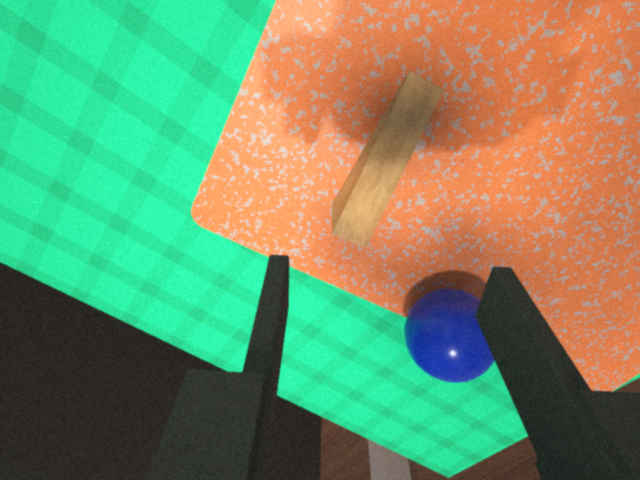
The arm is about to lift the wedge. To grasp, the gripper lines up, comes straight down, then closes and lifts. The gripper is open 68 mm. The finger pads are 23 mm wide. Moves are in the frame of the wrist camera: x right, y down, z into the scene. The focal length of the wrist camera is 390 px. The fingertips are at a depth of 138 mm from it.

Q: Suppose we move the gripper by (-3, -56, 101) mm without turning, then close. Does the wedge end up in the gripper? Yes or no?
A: Yes

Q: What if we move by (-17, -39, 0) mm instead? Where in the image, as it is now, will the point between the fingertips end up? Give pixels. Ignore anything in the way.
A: (337, 175)

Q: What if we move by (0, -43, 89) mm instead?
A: (359, 193)

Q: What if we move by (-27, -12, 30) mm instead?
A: (312, 248)

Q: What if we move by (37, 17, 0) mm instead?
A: (489, 333)
